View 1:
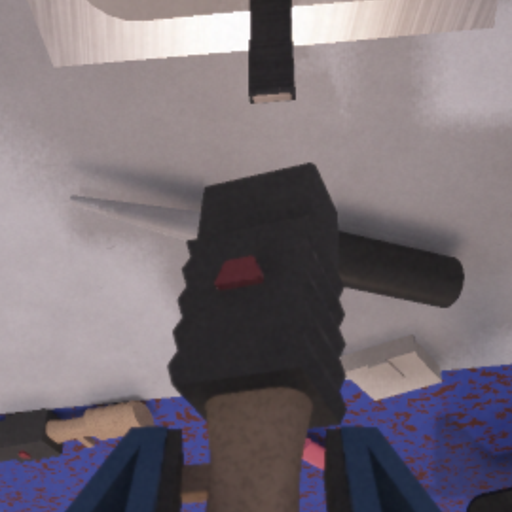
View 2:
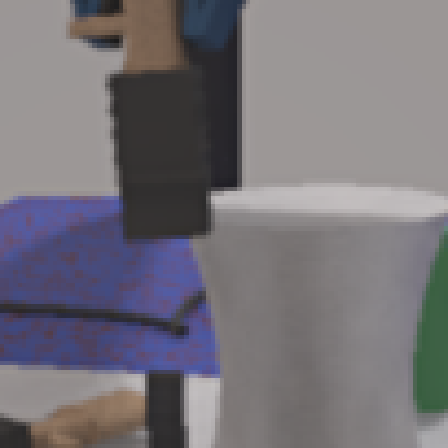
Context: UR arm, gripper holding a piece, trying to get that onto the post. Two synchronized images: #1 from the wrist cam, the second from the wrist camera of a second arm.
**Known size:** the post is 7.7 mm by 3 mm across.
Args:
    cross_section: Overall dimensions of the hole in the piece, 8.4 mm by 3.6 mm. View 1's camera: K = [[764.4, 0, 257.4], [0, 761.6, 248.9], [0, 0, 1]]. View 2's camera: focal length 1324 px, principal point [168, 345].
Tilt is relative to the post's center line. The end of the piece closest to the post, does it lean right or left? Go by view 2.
It leans right.
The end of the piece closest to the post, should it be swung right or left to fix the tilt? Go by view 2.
It should be swung left.
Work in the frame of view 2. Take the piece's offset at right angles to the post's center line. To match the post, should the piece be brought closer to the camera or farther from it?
Closer
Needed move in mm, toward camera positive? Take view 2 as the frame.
3.5 mm
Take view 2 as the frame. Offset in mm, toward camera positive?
-3.5 mm
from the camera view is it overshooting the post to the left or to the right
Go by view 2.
to the right
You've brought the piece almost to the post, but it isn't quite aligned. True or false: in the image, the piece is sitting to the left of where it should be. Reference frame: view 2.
False
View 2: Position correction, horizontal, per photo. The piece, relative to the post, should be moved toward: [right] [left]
Left
